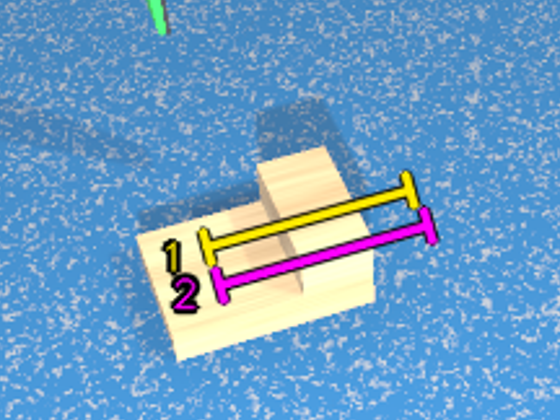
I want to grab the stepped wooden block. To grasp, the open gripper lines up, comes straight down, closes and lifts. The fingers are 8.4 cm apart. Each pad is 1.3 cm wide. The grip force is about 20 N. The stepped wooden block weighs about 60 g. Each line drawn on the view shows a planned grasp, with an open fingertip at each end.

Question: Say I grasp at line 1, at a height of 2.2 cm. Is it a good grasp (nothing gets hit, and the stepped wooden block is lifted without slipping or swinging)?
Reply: Yes.
